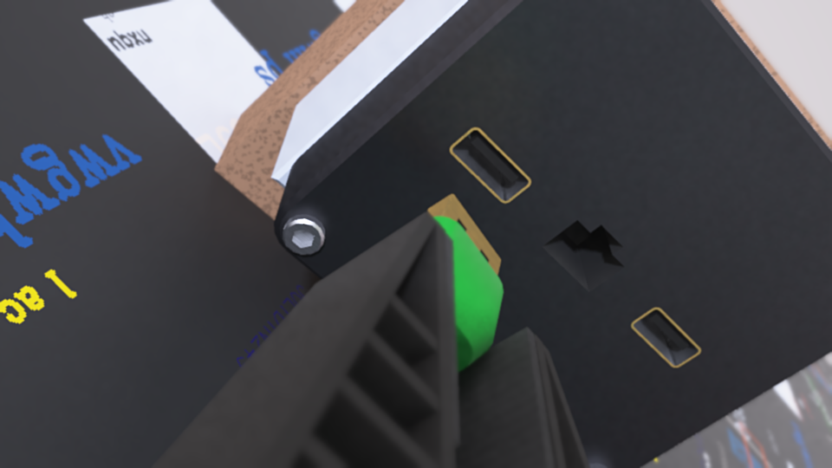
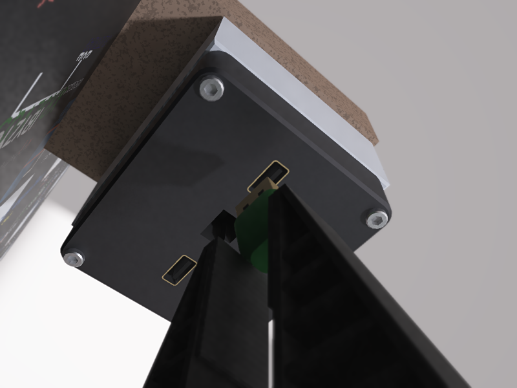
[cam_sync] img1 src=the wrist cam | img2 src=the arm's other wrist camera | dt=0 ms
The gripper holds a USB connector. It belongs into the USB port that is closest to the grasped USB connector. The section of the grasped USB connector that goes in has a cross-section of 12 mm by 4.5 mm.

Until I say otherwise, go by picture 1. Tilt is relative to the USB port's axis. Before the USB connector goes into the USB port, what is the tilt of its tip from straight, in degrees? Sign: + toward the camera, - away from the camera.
-11°

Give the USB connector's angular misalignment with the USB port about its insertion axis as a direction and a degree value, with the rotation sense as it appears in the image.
clockwise 7 deg

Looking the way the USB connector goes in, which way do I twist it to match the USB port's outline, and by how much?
Counterclockwise, 7°

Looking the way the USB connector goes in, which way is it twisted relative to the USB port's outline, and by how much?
Clockwise, 7°

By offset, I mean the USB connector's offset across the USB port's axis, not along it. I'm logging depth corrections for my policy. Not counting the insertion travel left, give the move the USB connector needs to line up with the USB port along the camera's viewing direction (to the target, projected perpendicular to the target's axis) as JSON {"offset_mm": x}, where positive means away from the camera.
{"offset_mm": -2.0}

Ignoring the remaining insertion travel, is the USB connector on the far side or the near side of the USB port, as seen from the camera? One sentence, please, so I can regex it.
It is on the far side.

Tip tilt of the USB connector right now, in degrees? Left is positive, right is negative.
-8°

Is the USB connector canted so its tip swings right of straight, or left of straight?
Right

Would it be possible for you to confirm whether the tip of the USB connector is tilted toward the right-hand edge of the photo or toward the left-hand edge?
It is tilted toward the right-hand edge.

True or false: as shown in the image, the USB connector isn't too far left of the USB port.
False
